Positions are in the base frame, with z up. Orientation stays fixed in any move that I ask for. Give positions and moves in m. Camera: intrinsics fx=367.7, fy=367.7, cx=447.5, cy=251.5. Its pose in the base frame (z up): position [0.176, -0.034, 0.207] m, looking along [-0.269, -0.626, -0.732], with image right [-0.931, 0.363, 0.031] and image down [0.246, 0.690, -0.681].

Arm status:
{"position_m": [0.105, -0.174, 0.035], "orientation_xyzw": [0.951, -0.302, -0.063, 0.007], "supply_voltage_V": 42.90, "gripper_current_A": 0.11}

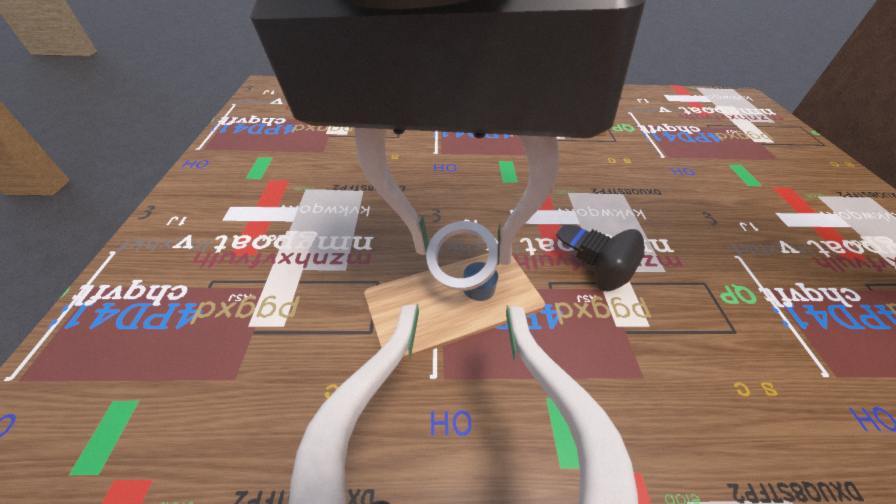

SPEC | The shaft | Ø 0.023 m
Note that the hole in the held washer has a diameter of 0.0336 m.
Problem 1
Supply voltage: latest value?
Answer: 42.90 V
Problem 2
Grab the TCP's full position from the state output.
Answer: [0.105, -0.174, 0.035]
